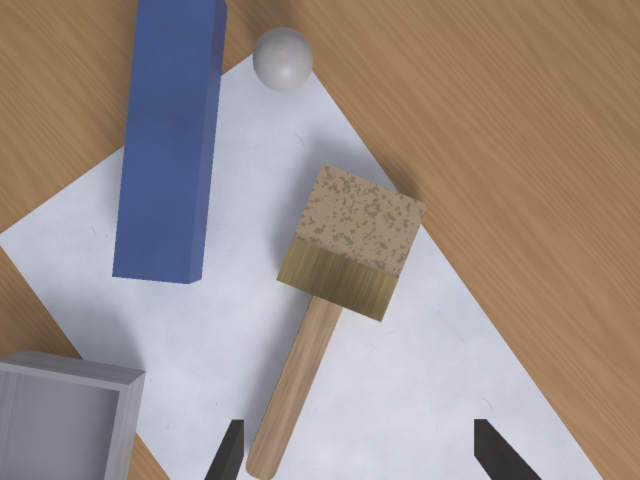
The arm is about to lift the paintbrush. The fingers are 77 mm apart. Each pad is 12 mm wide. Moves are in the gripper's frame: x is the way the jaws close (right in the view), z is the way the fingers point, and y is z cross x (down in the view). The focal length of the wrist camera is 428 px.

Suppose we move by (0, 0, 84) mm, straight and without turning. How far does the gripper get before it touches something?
All the way

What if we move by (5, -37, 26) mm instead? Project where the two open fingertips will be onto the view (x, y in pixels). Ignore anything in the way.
(268, 313) and (462, 313)

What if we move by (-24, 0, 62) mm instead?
(216, 376) and (376, 375)

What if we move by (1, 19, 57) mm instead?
(266, 420) and (430, 419)

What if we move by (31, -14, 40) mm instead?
(333, 360) and (511, 360)
